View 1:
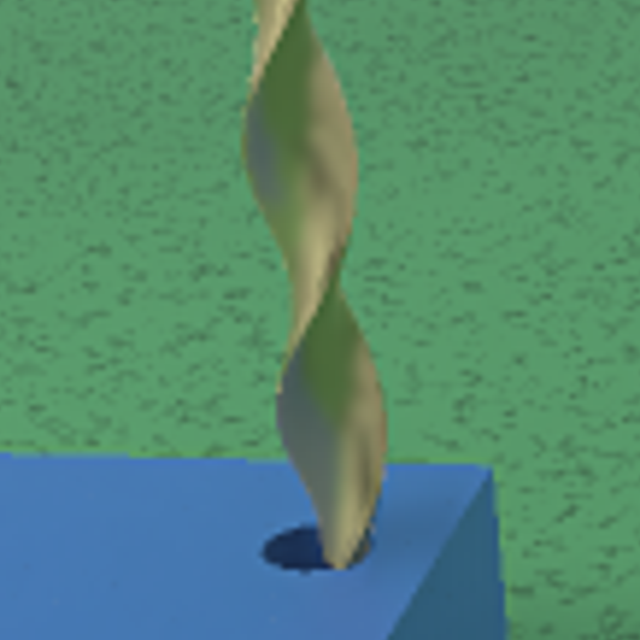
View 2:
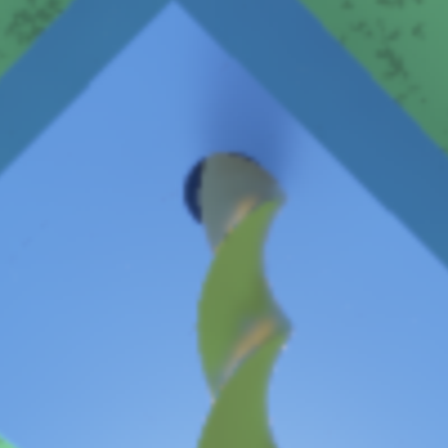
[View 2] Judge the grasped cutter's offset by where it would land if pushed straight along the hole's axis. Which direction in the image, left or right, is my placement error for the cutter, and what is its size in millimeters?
Right, 2.0 mm

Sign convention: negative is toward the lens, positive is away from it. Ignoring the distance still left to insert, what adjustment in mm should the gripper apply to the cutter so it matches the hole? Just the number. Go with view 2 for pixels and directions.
2.4

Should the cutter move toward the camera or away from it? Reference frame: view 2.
away

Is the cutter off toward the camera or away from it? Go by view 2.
toward
